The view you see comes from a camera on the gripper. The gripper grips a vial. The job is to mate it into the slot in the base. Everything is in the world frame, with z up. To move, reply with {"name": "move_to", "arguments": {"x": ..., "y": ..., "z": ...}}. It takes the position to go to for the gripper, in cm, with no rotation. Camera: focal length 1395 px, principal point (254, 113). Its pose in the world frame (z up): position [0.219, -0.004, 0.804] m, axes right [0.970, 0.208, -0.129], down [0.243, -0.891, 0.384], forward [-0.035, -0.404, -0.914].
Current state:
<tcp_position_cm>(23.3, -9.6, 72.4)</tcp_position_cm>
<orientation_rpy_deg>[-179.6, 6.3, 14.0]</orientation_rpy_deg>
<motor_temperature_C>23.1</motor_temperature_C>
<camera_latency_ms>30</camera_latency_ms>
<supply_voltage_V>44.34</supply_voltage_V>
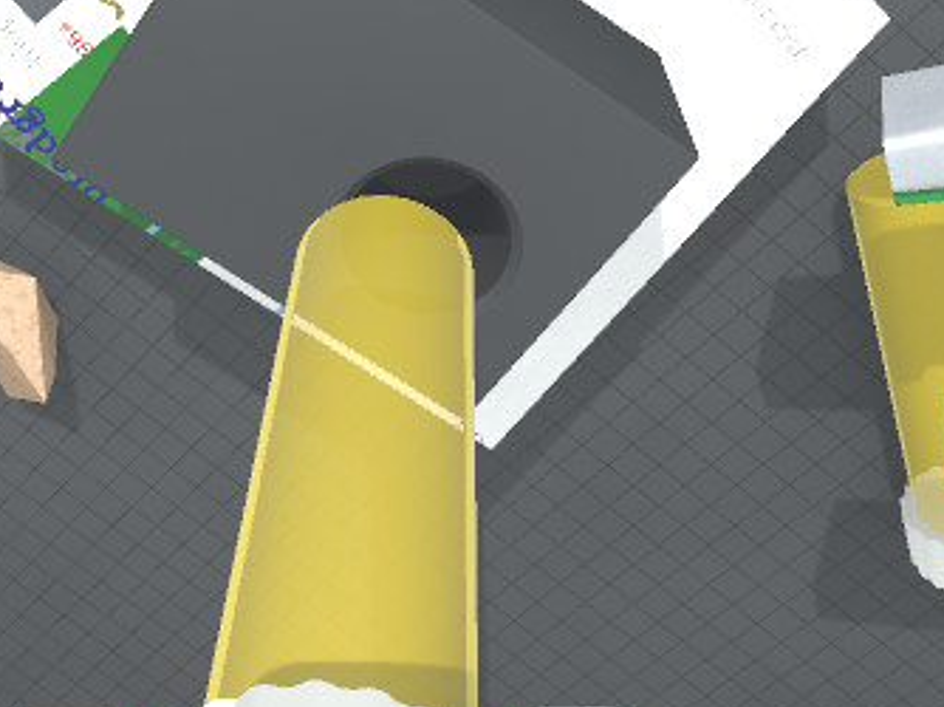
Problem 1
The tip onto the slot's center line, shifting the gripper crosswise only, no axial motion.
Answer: {"name": "move_to", "arguments": {"x": 24.0, "y": -10.3, "z": 72.4}}
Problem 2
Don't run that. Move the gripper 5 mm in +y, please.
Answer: {"name": "move_to", "arguments": {"x": 23.3, "y": -9.1, "z": 72.4}}
